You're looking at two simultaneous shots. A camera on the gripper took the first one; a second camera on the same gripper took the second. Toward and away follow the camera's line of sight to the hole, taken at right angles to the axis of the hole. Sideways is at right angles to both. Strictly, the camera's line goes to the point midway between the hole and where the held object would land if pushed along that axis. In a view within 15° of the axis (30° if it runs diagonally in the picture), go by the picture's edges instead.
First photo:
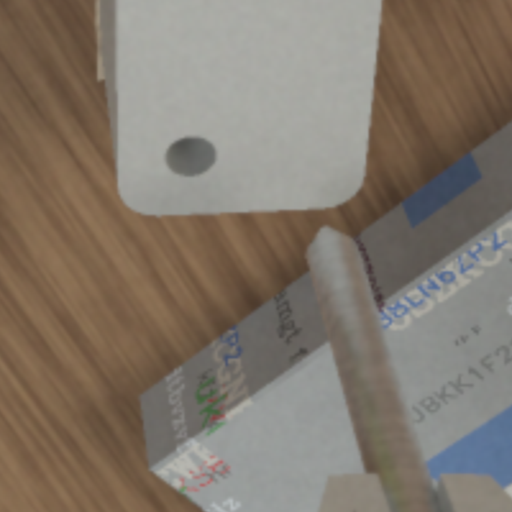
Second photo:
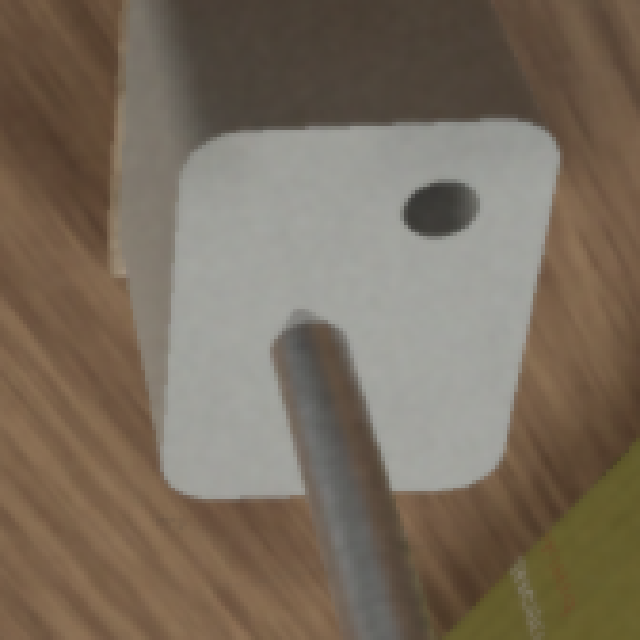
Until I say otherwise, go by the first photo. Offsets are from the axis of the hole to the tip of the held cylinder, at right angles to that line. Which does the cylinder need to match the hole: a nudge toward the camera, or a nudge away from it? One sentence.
It needs a nudge toward the camera.

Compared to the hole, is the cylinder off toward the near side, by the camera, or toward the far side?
Toward the far side, 4.0 mm.

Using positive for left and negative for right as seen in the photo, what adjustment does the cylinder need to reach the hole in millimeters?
+11.9 mm
